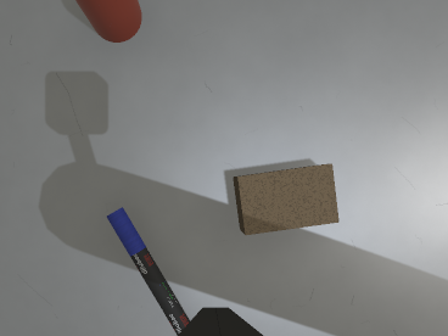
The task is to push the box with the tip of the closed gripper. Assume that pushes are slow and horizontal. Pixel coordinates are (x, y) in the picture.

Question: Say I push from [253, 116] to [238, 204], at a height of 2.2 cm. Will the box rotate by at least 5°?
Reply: Yes.
